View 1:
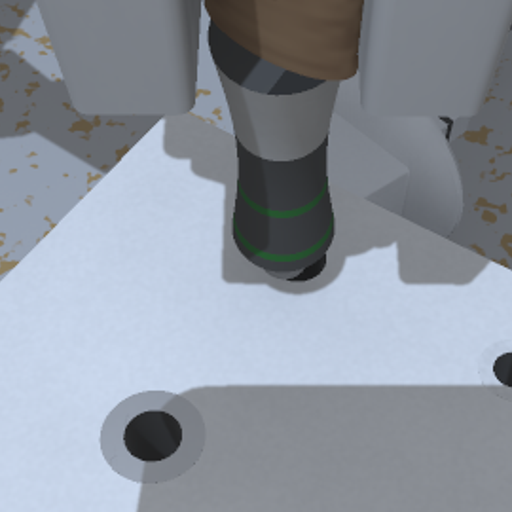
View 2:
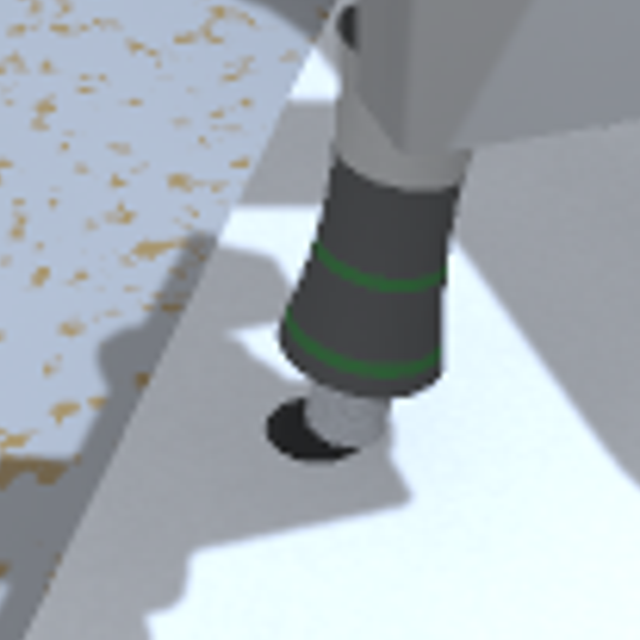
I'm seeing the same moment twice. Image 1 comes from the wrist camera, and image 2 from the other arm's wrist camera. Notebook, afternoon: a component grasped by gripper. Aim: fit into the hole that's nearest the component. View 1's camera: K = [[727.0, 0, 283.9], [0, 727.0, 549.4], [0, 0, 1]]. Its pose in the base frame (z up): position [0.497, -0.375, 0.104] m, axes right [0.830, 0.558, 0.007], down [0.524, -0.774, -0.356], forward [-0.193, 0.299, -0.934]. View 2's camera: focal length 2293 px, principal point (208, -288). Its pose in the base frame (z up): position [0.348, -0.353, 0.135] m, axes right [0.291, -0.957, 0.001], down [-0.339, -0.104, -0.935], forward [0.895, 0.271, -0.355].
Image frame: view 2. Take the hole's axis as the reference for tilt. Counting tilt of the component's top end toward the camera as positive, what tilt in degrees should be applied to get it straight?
2°

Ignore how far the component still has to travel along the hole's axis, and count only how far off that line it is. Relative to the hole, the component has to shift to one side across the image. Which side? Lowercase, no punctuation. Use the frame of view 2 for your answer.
left

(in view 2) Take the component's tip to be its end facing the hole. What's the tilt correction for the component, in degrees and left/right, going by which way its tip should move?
9° right

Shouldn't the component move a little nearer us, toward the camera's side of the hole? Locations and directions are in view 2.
No
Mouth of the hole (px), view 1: (297, 258)
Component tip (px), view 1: (284, 259)
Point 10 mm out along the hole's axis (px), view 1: (299, 184)
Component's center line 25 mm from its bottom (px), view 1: (280, 62)
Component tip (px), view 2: (345, 422)
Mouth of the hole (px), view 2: (316, 429)
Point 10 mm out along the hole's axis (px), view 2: (319, 297)
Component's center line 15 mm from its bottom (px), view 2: (387, 217)
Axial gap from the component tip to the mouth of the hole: 1.4 mm
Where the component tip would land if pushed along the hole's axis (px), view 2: (344, 440)
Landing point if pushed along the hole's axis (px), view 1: (283, 267)
